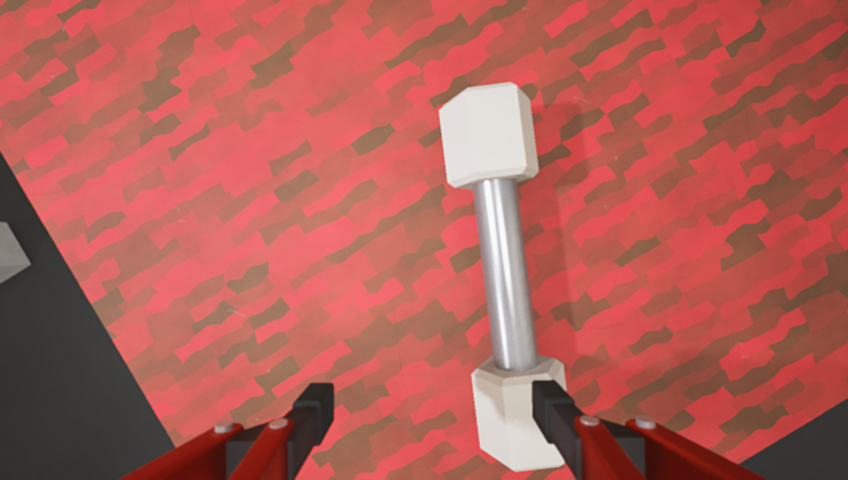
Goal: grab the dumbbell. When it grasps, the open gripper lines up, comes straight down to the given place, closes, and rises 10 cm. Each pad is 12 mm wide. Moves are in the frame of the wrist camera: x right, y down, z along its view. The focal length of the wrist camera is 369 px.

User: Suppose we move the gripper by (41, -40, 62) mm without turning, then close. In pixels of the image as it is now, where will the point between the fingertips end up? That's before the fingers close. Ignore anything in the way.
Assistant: (505, 274)

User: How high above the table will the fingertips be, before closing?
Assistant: 27 mm

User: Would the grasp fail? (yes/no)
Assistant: yes
